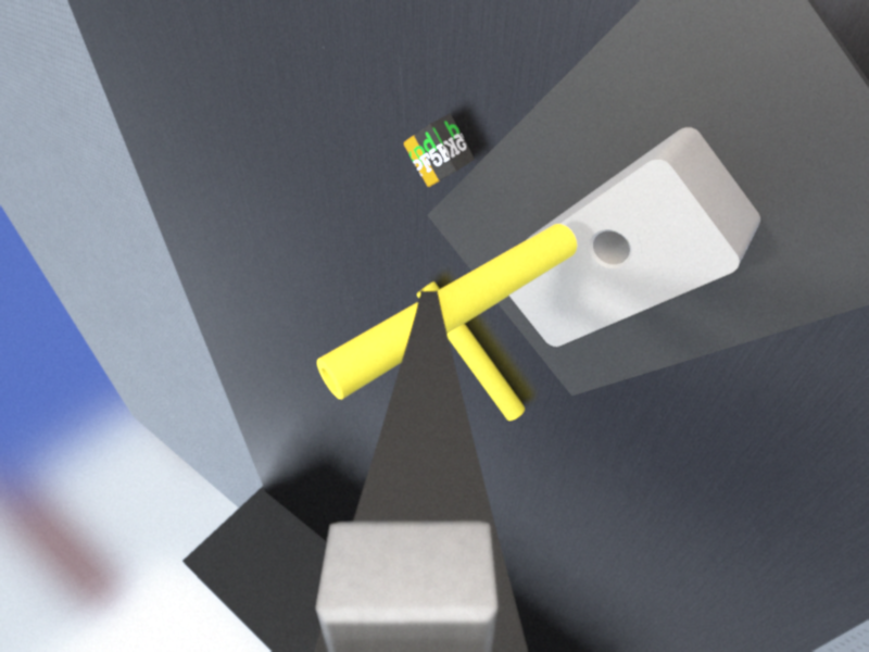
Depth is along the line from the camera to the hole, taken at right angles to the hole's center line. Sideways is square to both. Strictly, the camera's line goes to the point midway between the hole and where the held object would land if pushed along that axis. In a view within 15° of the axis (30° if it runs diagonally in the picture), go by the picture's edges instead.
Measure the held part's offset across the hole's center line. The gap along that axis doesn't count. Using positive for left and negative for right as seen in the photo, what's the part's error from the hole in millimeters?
+14 mm

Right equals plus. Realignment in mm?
14 mm

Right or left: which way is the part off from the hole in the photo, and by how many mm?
Left, 14 mm

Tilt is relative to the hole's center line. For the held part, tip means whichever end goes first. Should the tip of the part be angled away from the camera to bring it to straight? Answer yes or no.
yes

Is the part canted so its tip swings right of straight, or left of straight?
Right
